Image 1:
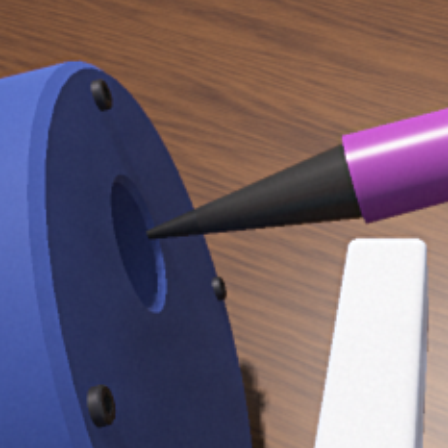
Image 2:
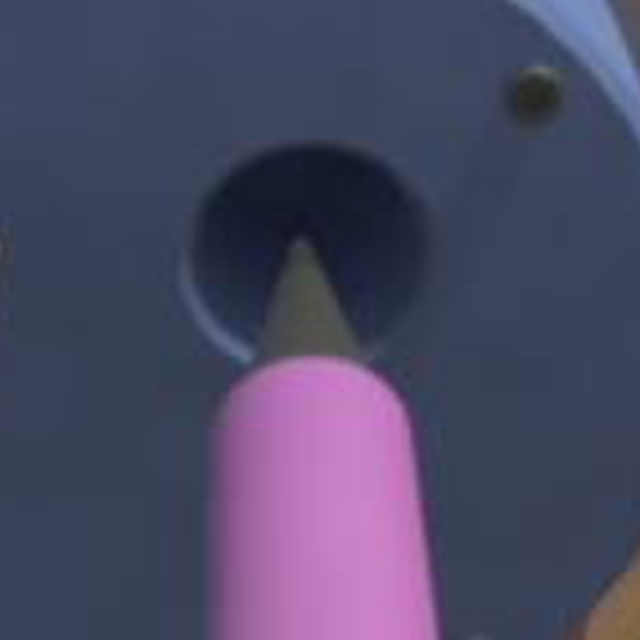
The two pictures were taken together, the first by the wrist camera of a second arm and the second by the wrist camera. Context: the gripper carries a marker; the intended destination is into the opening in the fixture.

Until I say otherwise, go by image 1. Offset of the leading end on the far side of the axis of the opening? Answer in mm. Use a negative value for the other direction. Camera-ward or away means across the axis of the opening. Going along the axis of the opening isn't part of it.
-3.6
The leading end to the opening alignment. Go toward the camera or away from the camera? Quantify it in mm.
Away, 3.6 mm
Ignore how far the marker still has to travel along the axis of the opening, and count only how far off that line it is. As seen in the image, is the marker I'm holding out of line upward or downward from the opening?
upward
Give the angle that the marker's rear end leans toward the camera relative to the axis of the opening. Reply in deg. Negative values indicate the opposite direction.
0.0
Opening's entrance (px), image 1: [140, 243]
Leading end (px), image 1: [148, 235]
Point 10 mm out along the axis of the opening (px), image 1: [188, 230]
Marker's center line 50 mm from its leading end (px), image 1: [391, 170]
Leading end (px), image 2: [299, 245]
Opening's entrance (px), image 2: [309, 262]
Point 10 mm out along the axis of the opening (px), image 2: [312, 304]
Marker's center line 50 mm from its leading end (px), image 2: [313, 488]
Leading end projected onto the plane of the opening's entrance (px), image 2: [298, 234]
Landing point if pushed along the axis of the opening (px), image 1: [133, 238]
